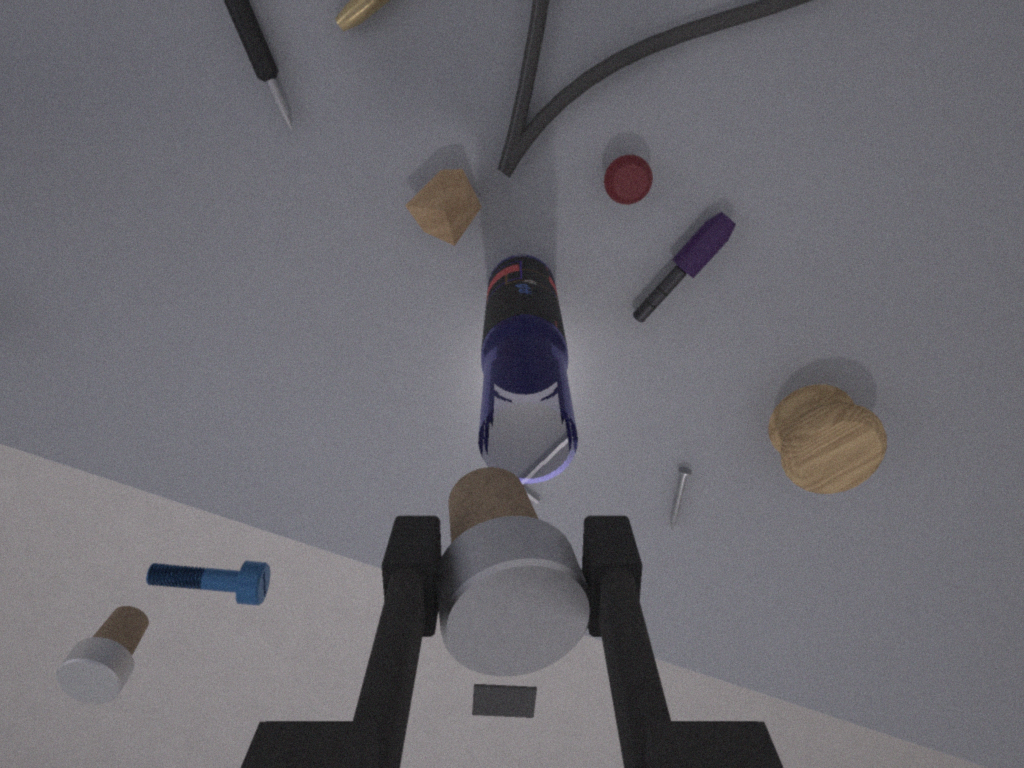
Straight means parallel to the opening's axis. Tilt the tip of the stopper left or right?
Right
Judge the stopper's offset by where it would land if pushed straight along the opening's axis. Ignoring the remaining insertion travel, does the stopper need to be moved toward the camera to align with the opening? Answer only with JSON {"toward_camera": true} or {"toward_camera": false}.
{"toward_camera": true}
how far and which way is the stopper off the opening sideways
10.9 mm left
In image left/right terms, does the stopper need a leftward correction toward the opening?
No
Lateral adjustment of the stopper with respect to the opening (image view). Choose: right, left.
Right
